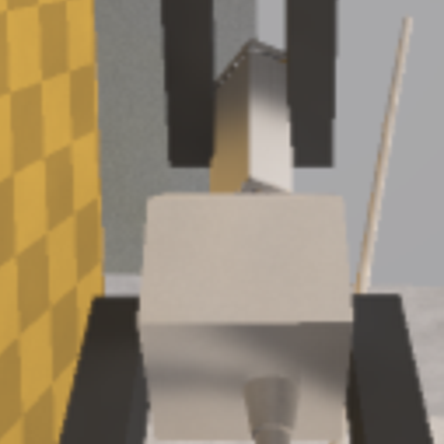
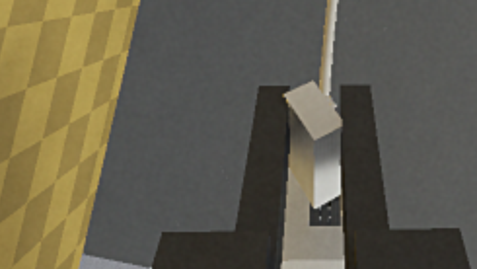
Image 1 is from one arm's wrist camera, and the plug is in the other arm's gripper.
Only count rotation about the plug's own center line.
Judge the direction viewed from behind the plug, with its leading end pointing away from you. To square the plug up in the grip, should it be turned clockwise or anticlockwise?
Clockwise
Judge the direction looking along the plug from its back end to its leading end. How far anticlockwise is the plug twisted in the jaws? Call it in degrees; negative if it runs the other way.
+30
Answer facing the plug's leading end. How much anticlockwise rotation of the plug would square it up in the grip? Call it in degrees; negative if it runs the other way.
+30
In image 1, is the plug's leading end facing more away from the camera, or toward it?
Toward
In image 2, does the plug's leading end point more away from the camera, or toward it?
Away
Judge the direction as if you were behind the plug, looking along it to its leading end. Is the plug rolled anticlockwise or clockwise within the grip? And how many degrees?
Anticlockwise, 30°
